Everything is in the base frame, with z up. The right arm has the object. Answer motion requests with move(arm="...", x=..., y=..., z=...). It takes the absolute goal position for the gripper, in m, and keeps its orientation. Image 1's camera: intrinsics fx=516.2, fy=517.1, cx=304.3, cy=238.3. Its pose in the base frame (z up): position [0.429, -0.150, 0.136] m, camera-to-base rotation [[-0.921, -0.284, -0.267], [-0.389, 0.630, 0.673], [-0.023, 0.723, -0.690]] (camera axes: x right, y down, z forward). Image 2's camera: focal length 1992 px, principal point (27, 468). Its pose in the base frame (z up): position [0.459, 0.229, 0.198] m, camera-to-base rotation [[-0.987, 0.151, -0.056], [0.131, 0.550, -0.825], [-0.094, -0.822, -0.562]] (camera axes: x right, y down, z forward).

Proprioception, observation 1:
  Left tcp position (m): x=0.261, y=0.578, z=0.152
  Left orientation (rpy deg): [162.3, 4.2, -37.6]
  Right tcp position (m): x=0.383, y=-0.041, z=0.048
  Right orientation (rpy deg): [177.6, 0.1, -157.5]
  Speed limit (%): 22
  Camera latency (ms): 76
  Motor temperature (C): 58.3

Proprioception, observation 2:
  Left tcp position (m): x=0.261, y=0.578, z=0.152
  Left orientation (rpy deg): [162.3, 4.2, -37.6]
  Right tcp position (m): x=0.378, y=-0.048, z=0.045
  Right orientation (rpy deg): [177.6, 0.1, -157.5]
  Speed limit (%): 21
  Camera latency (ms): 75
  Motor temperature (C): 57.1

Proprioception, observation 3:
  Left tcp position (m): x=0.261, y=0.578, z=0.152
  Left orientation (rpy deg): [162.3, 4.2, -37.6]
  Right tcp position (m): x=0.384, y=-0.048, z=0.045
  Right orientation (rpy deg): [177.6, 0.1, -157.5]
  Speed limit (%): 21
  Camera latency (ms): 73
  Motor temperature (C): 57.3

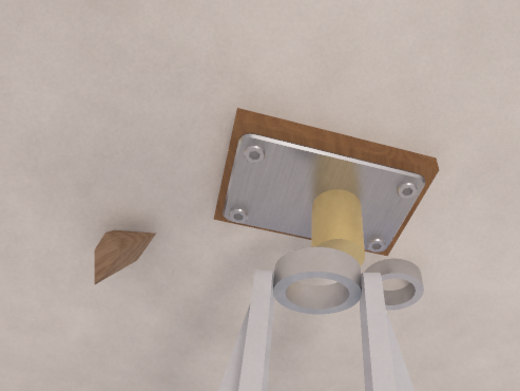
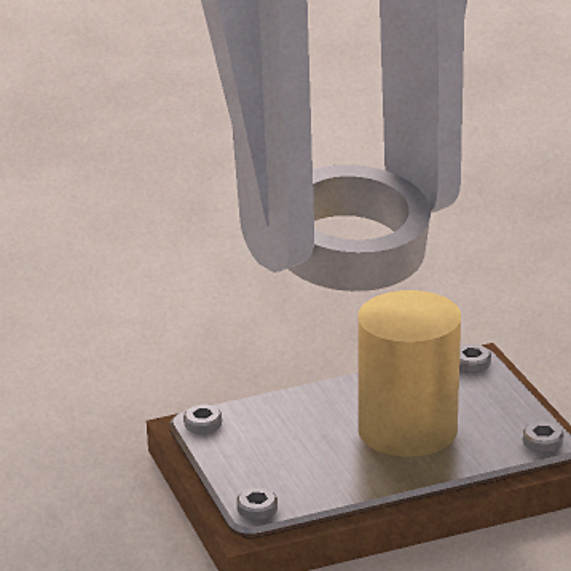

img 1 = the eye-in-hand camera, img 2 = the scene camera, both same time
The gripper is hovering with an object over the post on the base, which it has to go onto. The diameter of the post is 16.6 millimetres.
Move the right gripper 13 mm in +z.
move(arm="right", x=0.384, y=-0.048, z=0.058)
